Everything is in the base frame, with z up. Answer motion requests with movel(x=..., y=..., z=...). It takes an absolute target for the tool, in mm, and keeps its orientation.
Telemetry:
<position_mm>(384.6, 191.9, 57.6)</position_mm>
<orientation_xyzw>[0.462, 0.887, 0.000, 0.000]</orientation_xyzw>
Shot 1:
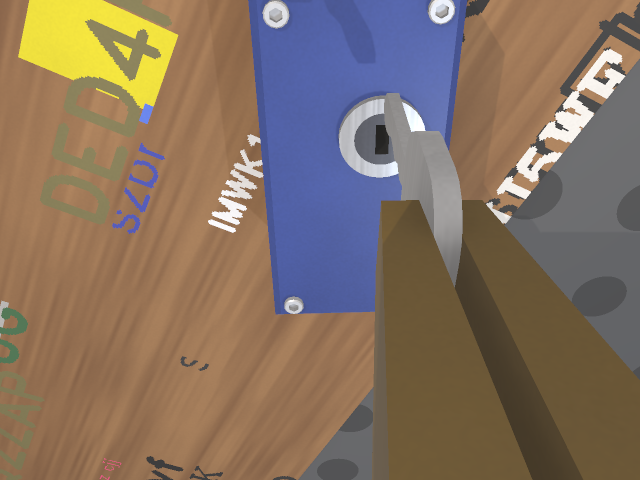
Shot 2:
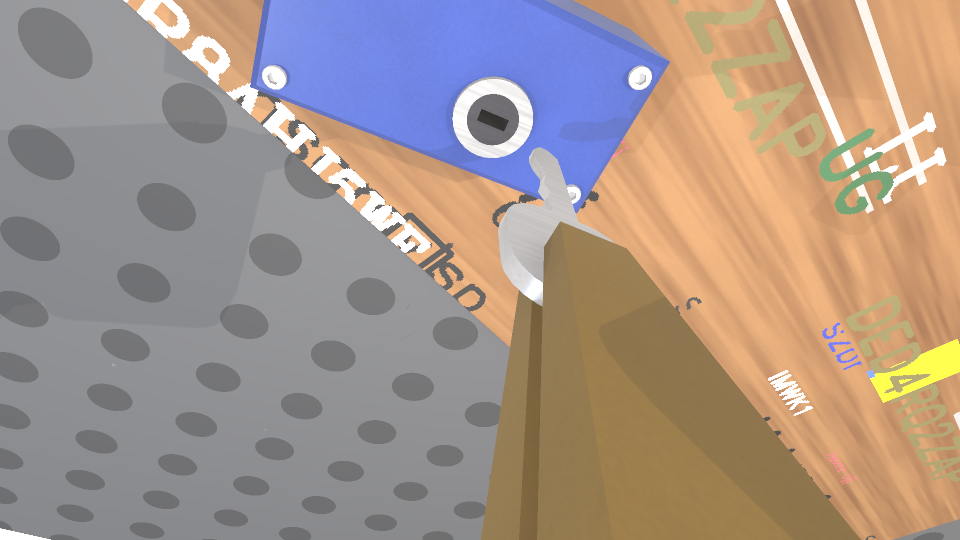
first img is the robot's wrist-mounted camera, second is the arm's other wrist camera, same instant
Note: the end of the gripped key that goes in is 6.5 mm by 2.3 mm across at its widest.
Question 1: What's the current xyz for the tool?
(384.6, 191.9, 57.6)
